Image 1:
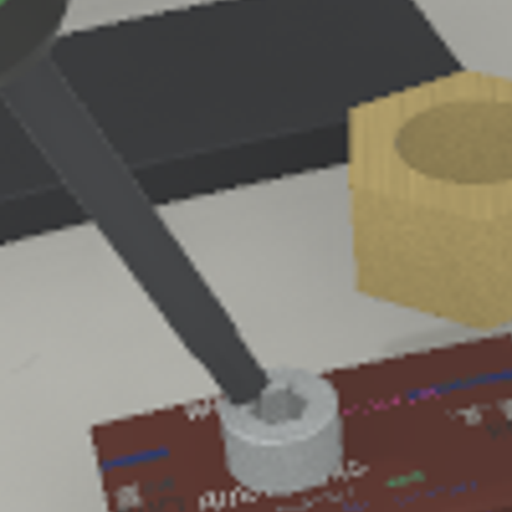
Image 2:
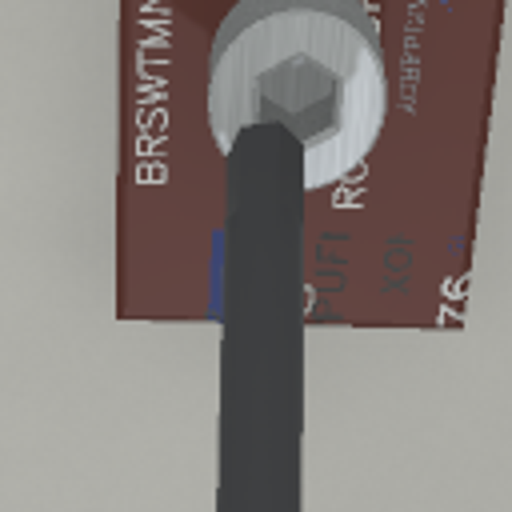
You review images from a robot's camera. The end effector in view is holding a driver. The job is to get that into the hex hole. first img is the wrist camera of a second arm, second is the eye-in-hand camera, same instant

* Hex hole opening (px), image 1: (278, 402)
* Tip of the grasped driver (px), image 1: (248, 389)
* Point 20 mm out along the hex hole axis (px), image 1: (263, 279)
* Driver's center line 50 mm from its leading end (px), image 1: (50, 112)
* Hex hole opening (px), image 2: (297, 105)
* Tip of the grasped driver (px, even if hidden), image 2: (265, 147)
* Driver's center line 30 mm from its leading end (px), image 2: (260, 415)
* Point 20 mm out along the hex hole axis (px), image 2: (302, 198)
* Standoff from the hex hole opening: 1.1 mm
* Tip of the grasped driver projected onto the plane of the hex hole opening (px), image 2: (265, 142)
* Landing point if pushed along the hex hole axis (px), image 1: (249, 396)
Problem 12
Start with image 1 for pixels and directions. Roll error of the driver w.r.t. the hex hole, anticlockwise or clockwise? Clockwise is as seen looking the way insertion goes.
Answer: Clockwise
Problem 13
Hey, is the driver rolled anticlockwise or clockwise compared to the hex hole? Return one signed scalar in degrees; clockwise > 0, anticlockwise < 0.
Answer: 18
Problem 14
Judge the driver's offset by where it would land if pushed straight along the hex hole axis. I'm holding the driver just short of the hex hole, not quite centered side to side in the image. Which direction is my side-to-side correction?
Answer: Rightward.
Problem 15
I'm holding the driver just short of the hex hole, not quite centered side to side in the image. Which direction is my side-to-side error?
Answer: Leftward.
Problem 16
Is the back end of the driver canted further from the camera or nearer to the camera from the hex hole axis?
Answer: Nearer
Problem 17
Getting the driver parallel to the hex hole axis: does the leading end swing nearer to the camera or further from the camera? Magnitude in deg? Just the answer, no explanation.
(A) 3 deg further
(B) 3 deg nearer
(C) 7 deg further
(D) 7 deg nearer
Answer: B
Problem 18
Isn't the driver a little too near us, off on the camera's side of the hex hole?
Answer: No
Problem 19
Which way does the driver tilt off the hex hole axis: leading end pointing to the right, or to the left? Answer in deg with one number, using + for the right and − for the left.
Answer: 21
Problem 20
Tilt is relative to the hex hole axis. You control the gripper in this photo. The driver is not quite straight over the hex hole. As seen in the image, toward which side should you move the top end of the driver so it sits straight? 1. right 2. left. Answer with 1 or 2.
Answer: 1
